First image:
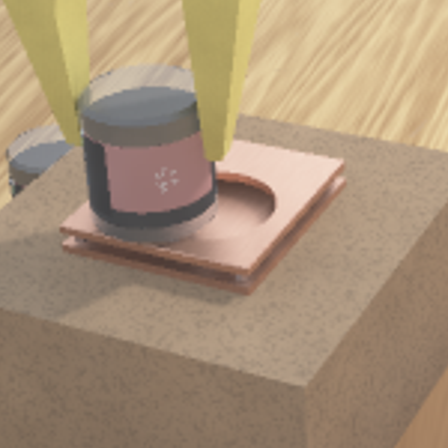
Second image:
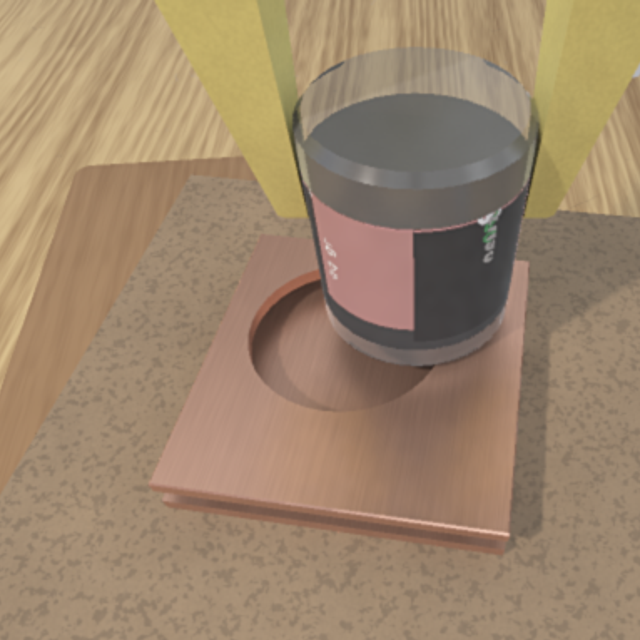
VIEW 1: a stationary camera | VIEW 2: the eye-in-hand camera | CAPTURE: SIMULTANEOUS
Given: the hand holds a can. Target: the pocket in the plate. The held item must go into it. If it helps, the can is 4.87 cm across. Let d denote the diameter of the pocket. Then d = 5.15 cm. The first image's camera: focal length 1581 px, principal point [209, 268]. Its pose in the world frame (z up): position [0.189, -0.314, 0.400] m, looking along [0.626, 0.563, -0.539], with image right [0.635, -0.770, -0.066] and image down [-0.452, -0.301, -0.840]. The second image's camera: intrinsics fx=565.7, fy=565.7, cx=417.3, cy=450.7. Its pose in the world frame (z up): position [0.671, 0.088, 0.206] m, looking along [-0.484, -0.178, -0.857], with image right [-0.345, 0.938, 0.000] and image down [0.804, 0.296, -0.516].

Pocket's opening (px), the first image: [209, 204]
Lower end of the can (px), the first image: [155, 213]
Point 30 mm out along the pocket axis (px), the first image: [204, 135]
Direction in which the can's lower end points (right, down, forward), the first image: [0.07, 0.84, 0.54]
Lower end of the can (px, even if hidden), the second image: [416, 301]
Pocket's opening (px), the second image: [346, 331]
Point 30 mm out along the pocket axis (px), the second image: [331, 235]
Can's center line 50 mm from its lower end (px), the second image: [415, 113]
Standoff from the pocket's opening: 0 mm
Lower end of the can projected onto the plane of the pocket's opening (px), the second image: [416, 301]
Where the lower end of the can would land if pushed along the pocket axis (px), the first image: [155, 213]
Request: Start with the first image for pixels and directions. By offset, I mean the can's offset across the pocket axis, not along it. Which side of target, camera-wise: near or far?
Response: Near.
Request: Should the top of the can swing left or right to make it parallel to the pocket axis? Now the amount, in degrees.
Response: 0.0°
